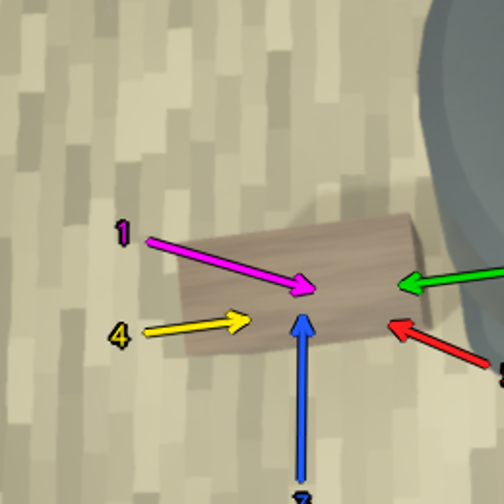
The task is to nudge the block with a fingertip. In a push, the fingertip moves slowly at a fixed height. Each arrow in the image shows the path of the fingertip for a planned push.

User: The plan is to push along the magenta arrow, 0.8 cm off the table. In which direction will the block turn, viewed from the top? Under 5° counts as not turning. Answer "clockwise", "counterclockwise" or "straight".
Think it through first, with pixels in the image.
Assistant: The push goes from (149, 241) to (310, 289).
In the image, it goes mostly right.
The center of mass is at (321, 292). Projected to the push's height, it's at (334, 297).
The push's line passes through the center of mass.
Pushing right, through the center of mass, slides it with almost no turn.
Answer: straight
